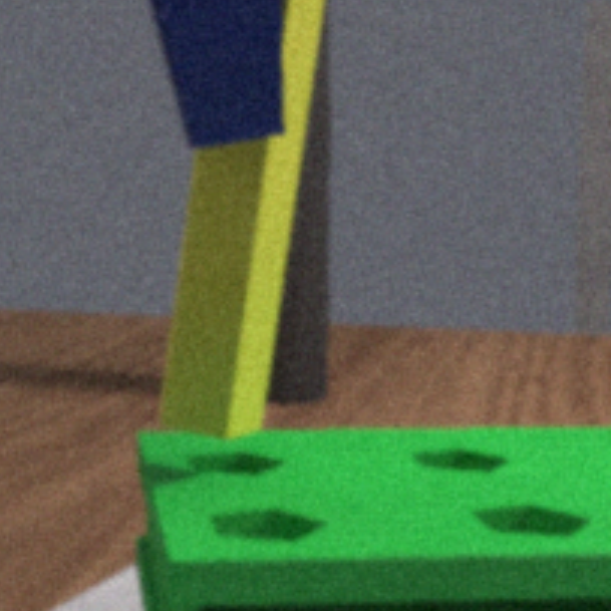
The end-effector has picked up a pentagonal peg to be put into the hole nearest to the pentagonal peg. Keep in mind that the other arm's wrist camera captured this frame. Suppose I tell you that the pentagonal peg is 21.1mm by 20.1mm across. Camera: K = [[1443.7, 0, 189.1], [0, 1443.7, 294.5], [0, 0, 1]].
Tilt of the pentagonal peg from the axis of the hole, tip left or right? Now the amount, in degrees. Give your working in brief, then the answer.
Tip at [205, 423]
50 mm back along its center line: [240, 174]
If it were straight, that would be at [207, 171]
The difference has a component of 32.6 px right
At about 5.15 px/mm, that's 32.6 / 5.15 = 6.3 mm
Its rear end leans asin(6.3 / 50) = 7° that way, so its tip points left
Answer: Left, 7°
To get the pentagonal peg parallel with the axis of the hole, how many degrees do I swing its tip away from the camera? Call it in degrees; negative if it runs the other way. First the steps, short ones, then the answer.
If it were straight, the pentagonal peg would be seen about 78° from end-on
It's seen about 75° from end-on
Its rear end leans 78 - 75 = 3° towards the camera, so its tip points away from the camera
Answer: -3
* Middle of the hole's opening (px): [234, 463]
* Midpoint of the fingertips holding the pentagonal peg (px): [234, 141]
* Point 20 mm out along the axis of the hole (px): [235, 366]
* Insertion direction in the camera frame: [-0.01, 0.99, 0.12]
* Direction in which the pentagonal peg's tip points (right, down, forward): [-0.13, 0.98, 0.18]
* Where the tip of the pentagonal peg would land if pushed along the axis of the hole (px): [204, 471]
